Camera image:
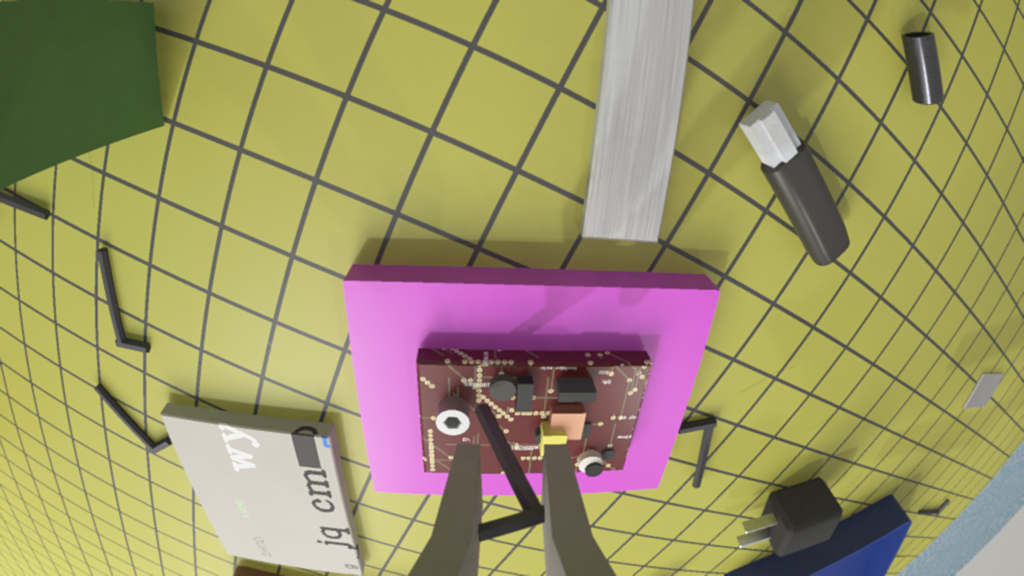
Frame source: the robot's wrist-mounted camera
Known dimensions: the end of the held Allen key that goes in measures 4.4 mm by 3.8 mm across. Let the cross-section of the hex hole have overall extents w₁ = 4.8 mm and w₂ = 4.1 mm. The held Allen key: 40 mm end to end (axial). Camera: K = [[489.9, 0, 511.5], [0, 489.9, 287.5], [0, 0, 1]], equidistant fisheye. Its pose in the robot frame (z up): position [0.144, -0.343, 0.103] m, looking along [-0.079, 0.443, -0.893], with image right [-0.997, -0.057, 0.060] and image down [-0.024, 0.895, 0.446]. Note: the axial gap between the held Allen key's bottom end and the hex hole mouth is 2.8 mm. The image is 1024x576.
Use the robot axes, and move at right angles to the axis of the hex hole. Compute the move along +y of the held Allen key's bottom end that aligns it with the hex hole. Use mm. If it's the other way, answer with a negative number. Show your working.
Move right ≈ -7.9 mm, along [-1.00, 0.01, 0.00]
Move to the far side ≈ 8.1 mm, along [0.01, 1.00, 0.00]
y: -7.9 × 0.01 + 8.1 × 1.0 = 8.0 mm
Final answer: 8.0
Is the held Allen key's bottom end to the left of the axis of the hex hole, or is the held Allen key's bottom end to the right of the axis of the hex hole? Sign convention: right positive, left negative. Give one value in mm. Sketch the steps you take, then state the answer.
Leading end at [481, 408], hex hole at [452, 422]
Gap along the axis ≈ 2.8 mm
Pushed straight in, it lands at [481, 401]
Its miss has a component of 28.6 px right
Scale that way ≈ 3.61 px/mm
Offset = 28.6 / 3.61 = 7.9 mm
Final answer: 7.9
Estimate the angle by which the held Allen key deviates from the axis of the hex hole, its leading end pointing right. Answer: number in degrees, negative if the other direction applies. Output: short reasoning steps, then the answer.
Leading end at [481, 408]
30 mm back along its center line: [523, 490]
If it were straight, that would be at [483, 494]
The difference has a component of 39.9 px right
At about 4.48 px/mm, that's 39.9 / 4.48 = 8.9 mm
Its tail end leans asin(8.9 / 30) = 17° that way, so its leading end points left
Final answer: -17
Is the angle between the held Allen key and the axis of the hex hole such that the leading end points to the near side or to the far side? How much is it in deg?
0°
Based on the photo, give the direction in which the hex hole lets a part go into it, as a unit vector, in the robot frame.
[0.00, 0.00, -1.00]
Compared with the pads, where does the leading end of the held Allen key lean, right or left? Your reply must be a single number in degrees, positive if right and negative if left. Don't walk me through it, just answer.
-21
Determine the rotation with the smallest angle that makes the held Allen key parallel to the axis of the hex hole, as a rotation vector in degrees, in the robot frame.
[0, 17, 0]
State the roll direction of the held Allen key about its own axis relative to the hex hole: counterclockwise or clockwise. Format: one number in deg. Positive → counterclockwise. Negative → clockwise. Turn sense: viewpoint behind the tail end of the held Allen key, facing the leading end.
3
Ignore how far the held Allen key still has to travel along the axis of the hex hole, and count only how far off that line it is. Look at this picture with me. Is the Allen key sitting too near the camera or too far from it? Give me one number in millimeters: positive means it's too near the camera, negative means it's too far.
+8.1 mm
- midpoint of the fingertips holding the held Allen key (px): [511, 476]
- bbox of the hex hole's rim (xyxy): [444, 417, 460, 428]
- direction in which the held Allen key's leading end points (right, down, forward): [-0.35, -0.44, 0.83]
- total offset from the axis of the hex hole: 11.3 mm
